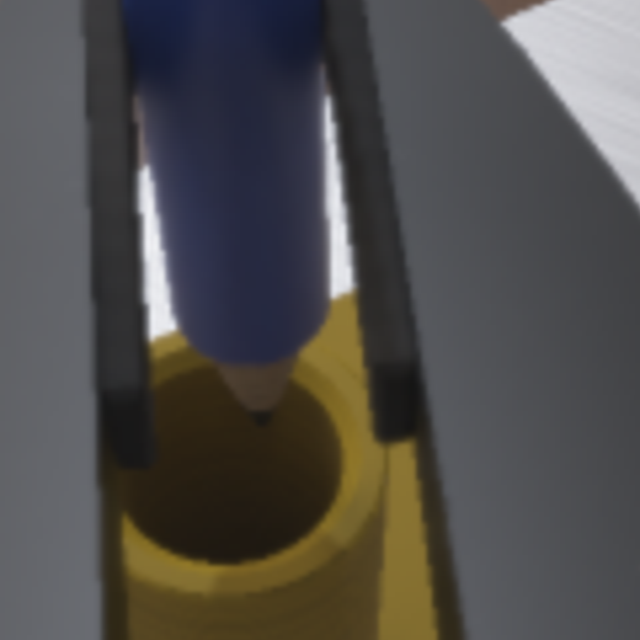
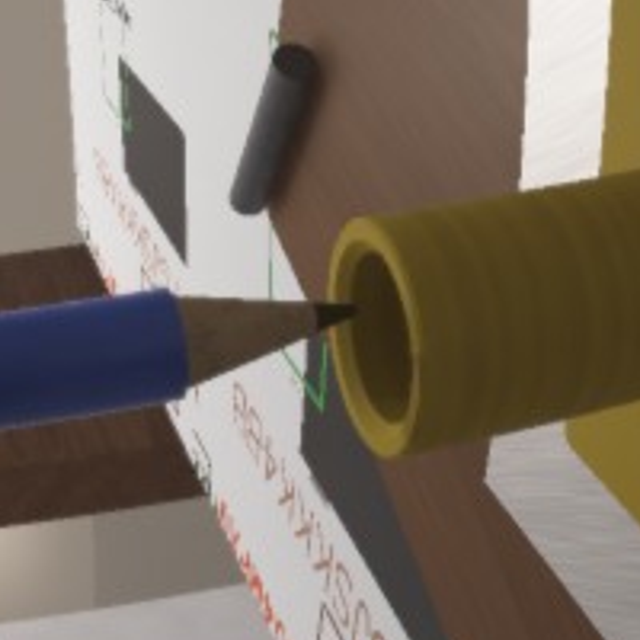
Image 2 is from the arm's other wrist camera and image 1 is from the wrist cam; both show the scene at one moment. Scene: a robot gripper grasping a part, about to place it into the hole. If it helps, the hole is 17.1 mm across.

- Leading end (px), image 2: (355,309)
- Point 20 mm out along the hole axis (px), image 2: (175,373)
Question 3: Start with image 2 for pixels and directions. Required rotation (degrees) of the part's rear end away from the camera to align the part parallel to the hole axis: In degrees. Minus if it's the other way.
-1
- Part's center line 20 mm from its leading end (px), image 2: (157,346)
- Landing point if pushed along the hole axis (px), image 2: (369,307)
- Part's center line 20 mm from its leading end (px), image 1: (249,284)
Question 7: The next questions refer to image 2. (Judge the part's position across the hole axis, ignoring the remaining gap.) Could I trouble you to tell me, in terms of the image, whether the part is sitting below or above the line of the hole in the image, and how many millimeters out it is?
Above, 3.1 mm
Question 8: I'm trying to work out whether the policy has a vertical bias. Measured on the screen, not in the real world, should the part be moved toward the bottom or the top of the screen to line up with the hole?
Bottom
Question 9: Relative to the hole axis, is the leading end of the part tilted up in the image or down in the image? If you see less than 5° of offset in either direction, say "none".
none
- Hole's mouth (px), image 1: (226,454)
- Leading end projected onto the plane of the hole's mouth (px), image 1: (262,430)
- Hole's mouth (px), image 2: (370,339)
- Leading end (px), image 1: (262,420)
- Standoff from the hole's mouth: 1.5 mm
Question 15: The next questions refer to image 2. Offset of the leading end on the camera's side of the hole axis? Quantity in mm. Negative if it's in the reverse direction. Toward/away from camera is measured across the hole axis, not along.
+1.1
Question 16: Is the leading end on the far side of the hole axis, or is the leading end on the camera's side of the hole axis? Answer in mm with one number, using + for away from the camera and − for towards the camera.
-1.1
